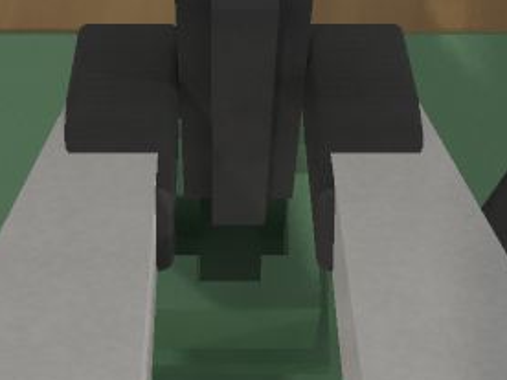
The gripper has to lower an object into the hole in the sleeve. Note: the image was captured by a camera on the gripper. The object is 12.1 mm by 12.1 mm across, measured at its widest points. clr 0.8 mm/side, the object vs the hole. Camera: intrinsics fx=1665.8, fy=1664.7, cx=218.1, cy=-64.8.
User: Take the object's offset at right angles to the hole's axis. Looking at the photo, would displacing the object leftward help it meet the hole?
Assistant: Yes
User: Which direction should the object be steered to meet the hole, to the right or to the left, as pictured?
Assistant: It should be steered to the left.
